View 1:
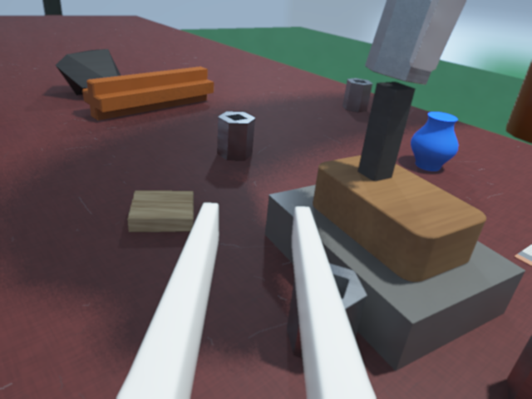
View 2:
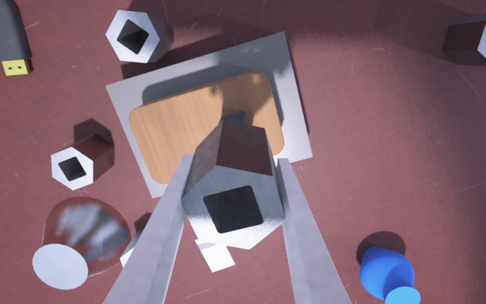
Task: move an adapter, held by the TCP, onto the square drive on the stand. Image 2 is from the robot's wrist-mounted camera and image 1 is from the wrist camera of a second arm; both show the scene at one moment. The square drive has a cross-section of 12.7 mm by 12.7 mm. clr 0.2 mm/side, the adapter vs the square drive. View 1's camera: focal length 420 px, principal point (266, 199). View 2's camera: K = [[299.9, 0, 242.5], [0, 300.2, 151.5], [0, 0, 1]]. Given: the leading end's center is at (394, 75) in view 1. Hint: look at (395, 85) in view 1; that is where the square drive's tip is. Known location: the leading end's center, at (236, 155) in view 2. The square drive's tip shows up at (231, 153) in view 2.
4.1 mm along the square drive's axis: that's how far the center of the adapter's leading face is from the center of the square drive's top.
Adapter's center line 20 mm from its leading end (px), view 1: (411, 28)
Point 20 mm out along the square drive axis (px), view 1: (407, 38)
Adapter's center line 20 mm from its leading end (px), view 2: (234, 186)
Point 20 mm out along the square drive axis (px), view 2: (227, 174)
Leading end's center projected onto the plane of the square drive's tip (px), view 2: (236, 151)
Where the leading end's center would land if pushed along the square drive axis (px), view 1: (392, 84)

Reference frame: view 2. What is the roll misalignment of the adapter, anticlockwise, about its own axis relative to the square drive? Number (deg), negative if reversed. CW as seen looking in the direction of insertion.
1.0

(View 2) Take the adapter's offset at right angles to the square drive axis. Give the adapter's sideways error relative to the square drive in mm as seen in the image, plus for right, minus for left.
+2 mm

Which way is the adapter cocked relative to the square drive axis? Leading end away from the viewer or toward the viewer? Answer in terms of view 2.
Toward

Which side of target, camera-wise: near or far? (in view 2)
Near.

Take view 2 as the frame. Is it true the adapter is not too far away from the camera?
Yes

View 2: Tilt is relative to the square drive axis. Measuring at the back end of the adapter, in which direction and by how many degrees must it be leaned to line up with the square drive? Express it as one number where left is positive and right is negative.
+2.3°

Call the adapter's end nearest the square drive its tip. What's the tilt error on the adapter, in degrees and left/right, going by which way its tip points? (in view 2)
2.3° left

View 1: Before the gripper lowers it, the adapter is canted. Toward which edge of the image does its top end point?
Right

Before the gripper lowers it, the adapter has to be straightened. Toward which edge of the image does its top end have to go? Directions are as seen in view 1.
Left
